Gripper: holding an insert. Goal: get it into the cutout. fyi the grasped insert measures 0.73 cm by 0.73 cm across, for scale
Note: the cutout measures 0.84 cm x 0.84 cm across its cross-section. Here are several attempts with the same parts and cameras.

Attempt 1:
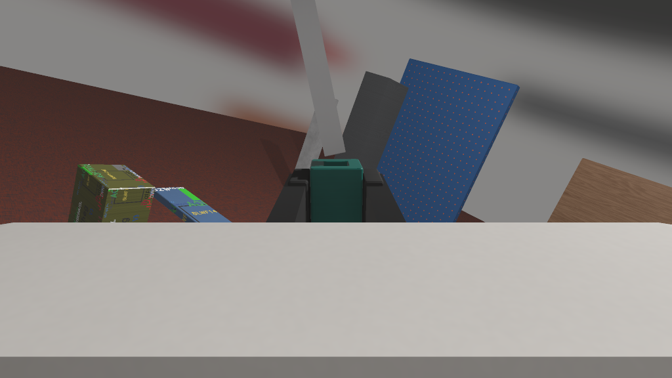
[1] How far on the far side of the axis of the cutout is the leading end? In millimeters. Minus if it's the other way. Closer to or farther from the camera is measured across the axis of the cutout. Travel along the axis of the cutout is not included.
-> 2.8

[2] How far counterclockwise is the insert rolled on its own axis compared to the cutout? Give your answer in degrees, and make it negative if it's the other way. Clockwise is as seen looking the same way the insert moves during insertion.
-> 0.9

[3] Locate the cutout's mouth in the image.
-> x=335, y=163

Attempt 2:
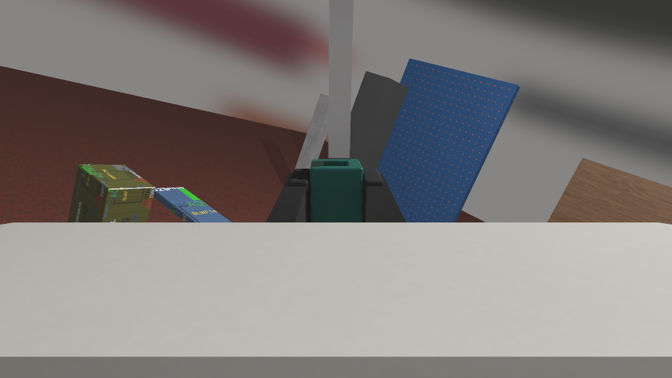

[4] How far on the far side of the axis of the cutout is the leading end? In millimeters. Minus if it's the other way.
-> 2.6

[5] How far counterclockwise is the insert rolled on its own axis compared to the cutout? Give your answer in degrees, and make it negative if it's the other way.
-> -0.6

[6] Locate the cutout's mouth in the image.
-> x=335, y=163
